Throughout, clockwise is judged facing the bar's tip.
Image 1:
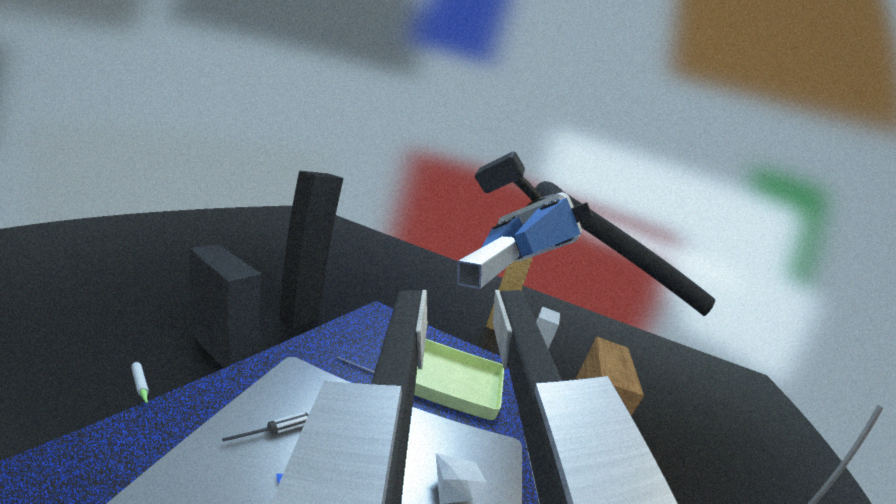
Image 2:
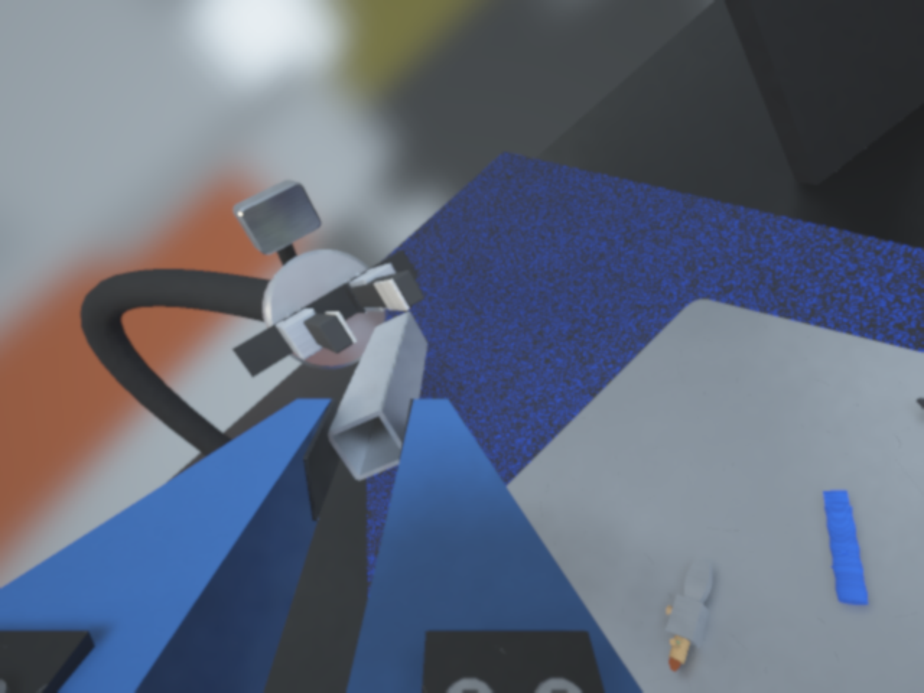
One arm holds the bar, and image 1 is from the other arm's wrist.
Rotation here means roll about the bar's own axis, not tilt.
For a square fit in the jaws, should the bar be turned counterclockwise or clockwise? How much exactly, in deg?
Counterclockwise, 25.9°
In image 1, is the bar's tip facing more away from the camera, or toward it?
Toward
